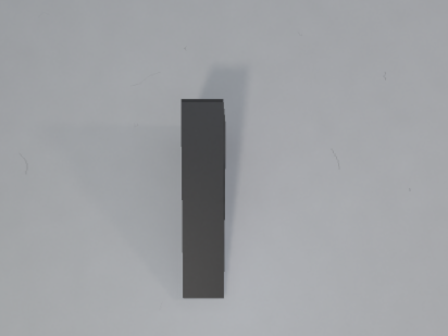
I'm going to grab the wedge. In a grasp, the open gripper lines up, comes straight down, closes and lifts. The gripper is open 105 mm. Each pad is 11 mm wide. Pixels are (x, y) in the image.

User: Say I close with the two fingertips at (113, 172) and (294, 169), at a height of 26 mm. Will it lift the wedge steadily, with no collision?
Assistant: Yes.
